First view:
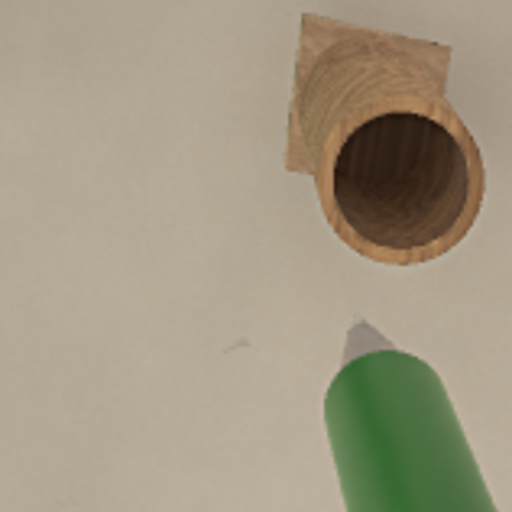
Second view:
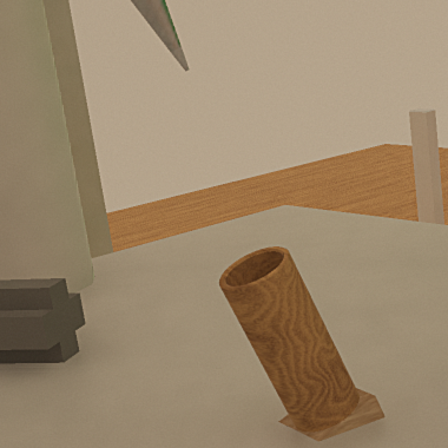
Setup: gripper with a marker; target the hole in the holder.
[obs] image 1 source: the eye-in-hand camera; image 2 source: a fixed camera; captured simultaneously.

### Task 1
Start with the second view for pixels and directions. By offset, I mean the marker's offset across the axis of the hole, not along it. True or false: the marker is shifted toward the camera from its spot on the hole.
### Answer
False

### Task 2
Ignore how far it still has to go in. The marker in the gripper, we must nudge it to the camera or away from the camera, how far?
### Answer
To the camera, 7.1 mm.

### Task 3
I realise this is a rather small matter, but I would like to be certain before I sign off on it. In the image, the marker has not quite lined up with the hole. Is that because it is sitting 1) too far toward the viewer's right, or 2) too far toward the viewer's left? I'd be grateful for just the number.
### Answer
1

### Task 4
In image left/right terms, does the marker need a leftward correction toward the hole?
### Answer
Yes

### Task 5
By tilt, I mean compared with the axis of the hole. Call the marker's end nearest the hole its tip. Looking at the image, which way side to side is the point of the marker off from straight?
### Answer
Right

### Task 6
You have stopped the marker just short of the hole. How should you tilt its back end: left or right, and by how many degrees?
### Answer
Right, 2°

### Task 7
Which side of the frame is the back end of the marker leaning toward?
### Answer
Left
